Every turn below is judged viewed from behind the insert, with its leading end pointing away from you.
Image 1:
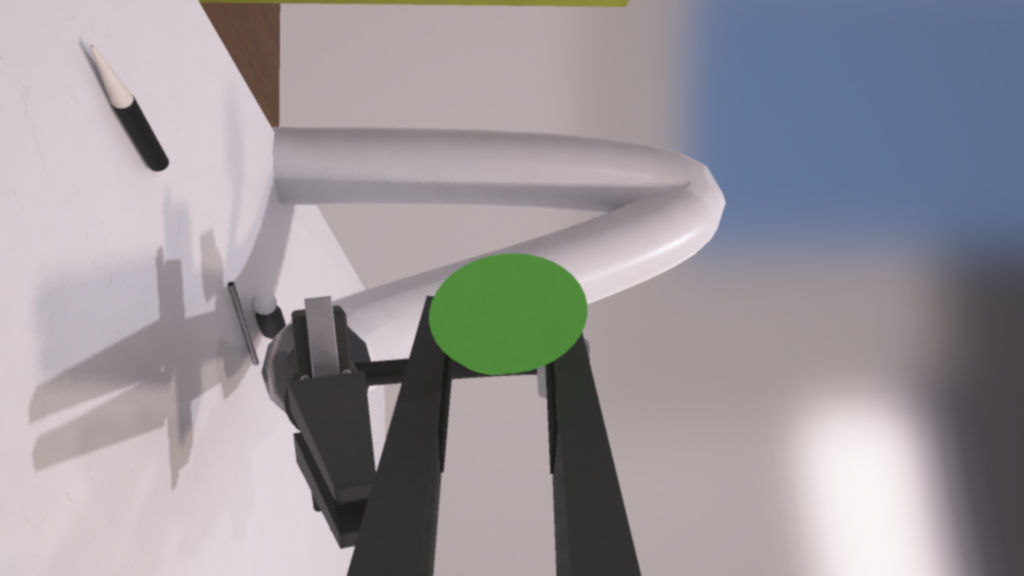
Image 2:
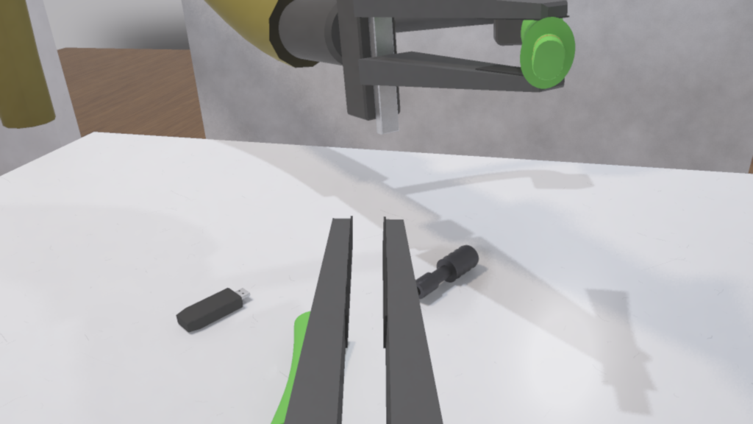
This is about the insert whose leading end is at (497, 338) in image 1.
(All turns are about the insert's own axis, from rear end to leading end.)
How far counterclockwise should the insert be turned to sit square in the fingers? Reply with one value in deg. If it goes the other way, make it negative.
-8

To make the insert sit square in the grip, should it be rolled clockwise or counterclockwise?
Clockwise
